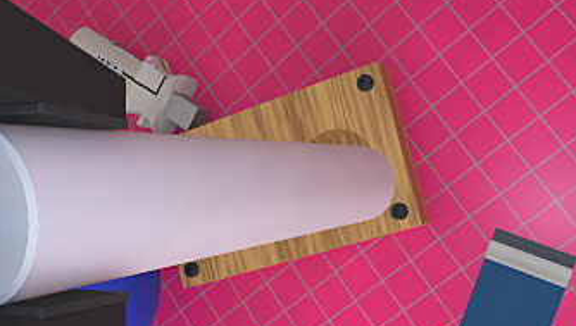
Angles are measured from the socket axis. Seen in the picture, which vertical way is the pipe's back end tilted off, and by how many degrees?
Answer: Down, 5°
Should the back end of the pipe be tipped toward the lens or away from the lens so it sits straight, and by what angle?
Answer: Toward the lens, 4°
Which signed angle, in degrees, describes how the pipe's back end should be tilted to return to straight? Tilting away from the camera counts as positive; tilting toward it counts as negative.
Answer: -4°
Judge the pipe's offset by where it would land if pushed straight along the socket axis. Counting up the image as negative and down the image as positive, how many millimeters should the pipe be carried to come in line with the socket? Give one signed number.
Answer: -3 mm
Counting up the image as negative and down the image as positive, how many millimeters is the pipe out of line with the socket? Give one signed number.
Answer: +3 mm
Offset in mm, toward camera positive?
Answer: 18 mm
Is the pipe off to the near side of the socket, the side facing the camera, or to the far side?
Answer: near
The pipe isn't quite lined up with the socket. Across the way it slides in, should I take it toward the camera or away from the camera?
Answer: away
